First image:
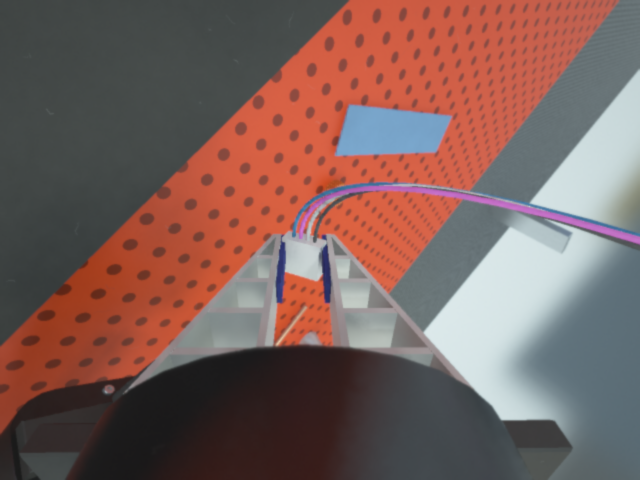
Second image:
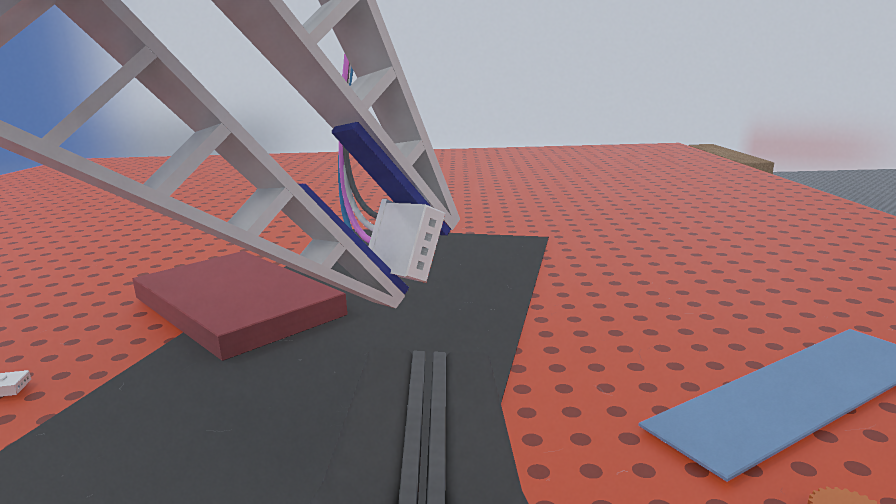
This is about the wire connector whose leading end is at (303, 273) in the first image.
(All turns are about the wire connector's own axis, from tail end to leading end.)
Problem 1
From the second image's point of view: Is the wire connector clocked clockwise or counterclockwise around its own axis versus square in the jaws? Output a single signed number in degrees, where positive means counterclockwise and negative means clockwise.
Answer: 25
